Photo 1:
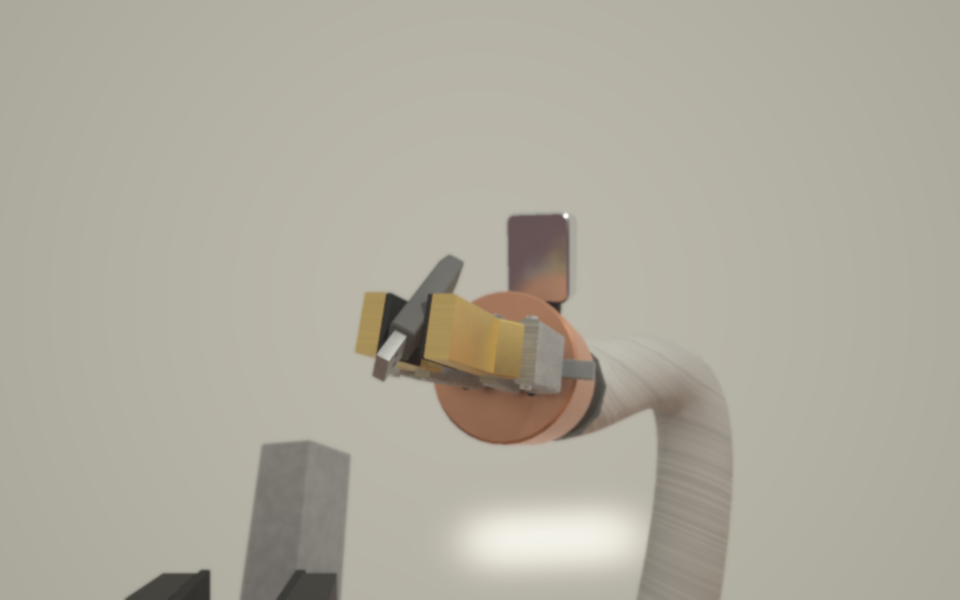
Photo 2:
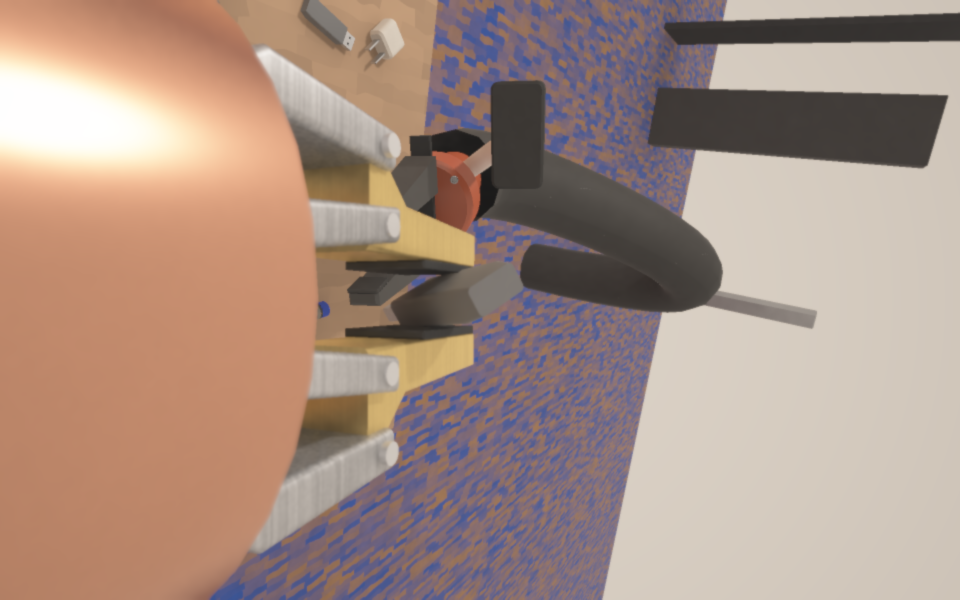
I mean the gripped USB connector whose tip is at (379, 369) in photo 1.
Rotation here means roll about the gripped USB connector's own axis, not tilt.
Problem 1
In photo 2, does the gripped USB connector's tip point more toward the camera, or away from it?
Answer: away

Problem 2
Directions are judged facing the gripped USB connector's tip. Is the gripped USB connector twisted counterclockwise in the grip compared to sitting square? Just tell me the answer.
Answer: no

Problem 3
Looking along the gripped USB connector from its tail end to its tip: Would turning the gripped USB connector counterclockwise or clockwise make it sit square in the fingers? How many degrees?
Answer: 30° clockwise
